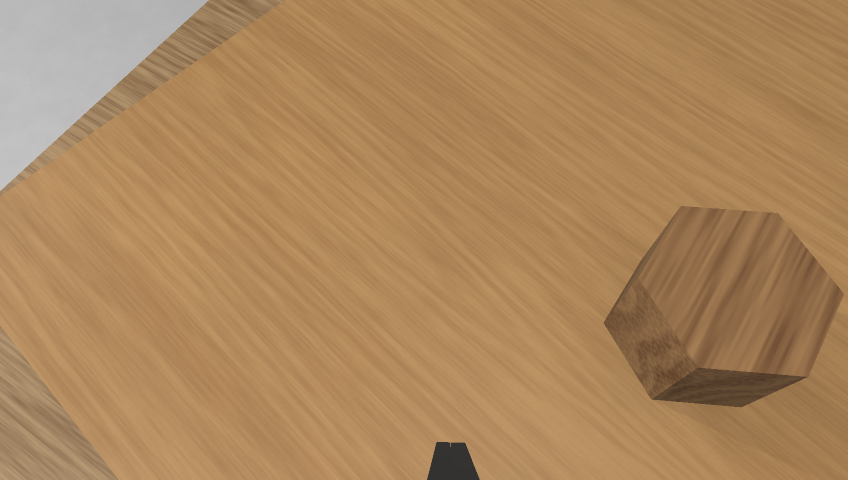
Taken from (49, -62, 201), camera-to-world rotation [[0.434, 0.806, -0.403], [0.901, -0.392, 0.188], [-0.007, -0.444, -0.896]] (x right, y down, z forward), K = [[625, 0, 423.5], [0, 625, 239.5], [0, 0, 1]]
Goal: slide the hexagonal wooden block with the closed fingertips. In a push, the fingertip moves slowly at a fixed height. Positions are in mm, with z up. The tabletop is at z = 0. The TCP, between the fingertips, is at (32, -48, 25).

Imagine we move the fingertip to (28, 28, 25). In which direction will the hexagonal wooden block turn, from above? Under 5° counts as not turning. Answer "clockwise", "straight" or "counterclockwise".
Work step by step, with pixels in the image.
The push goes from (450, 460) to (674, 327).
In the image, it goes mostly right.
The center of mass is at (712, 309). Projected to the push's height, it's at (720, 302).
The push's line passes through the center of mass.
Pushing right, through the center of mass, slides it with almost no turn.
Answer: straight
